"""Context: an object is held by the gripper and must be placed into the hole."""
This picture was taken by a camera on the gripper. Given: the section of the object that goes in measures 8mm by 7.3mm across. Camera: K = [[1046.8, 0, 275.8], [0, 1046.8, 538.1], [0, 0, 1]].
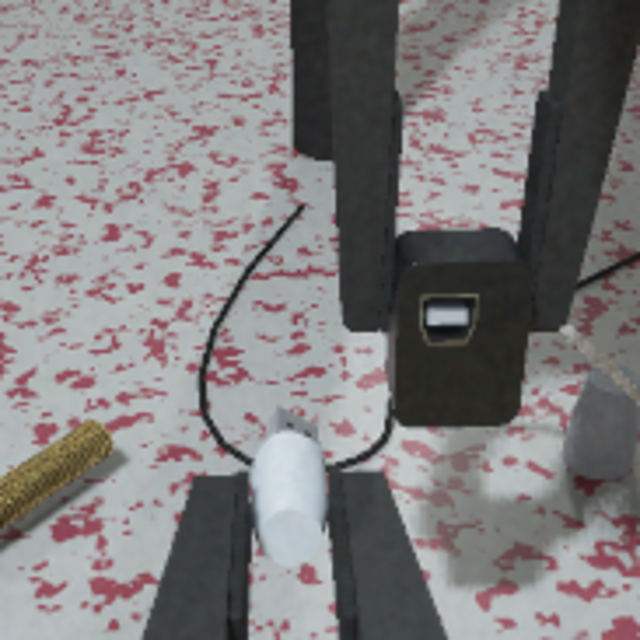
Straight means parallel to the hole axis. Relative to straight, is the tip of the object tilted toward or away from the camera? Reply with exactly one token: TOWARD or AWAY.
AWAY
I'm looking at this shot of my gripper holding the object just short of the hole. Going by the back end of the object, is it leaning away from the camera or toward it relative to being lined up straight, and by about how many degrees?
Toward the camera, 3°
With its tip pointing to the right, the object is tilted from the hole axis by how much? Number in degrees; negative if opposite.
-1
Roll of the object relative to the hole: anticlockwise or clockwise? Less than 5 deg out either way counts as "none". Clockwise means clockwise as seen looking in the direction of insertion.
clockwise
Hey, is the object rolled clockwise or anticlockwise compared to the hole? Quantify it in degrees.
31 deg clockwise
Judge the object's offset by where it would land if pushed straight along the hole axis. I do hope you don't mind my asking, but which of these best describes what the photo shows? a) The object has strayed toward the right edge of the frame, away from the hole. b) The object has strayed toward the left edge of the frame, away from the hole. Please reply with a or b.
b
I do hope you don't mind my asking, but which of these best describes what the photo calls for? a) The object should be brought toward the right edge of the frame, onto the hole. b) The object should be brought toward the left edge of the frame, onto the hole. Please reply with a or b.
a
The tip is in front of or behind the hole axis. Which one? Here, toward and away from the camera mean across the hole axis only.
behind
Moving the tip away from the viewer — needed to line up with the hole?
no
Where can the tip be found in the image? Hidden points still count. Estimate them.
(287, 432)
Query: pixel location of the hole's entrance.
(448, 319)
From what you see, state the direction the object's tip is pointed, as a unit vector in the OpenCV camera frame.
[0.00, -0.52, 0.86]
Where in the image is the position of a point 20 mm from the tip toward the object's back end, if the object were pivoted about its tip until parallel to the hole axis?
(289, 491)
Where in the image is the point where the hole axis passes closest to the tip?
(449, 324)
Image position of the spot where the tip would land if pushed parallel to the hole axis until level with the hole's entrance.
(287, 427)
